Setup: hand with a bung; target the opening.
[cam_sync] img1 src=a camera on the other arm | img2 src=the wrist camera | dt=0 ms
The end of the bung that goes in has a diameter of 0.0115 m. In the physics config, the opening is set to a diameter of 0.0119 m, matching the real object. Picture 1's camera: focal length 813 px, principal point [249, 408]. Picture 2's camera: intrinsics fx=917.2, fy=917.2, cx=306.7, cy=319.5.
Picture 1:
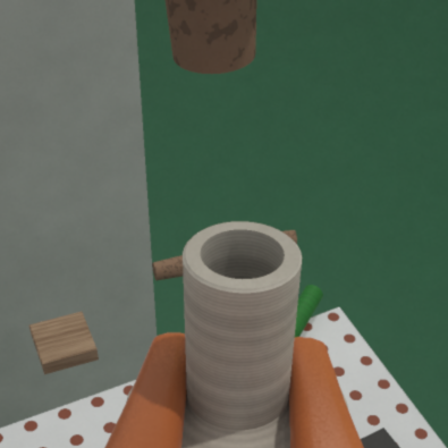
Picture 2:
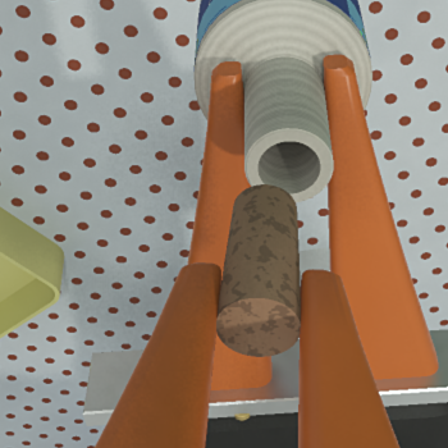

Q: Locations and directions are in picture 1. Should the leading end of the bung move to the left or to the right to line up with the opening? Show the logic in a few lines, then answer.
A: Tip at [214, 54], opening at [242, 253]
Gap along the axis ≈ 24.1 mm
Pushed straight in, it lands at [214, 218]
Its miss has a component of 28.9 px to the left
Scale that way ≈ 6.95 px/mm
Offset = 28.9 / 6.95 = 4.2 mm
=> Right

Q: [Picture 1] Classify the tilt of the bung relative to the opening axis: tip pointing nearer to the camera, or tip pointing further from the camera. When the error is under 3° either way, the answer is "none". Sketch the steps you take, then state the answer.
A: If it were straight, the bung would be seen about 67° from end-on
It's seen about 65° from end-on
Its rear end leans 67 - 65 = 2° nearer to the camera, so its tip points further from the camera
=> none

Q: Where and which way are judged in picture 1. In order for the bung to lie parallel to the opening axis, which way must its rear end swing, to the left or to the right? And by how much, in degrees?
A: Right, 3°

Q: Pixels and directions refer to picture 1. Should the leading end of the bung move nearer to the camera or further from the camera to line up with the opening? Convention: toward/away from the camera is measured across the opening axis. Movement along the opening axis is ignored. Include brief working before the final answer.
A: Picture 1: tip at [214, 54], opening at [242, 253]
Picture 2: tip at [265, 210], opening at [289, 168]
Let g be the gap along the axis, d the offset away from picture 1's camera, and s the offset to the right in picture 1
s ≈ -4.2 mm
In picture 1 it looks 24.6 mm out along the axis: 0.82 g + 0.58 d + 0.01 s = 24.6
In picture 2 it looks 6.5 mm out along the axis: 0.56 g - 0.83 d - 0.02 s = 6.5
Solving: g = 24.0 mm, d = 8.5 mm
=> Nearer
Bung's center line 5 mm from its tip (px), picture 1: [211, 13]
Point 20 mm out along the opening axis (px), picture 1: [246, 118]
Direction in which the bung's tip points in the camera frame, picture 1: [0.02, 0.66, 0.75]
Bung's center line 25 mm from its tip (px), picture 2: [258, 320]
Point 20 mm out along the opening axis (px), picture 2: [293, 233]
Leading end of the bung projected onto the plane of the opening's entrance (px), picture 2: [262, 130]

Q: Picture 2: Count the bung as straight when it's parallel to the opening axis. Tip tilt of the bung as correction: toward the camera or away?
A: As correction, the tip should be tilted 2° away from the camera.

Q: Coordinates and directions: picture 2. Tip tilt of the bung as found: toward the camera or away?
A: As found, the tip is tilted 2° toward the camera.
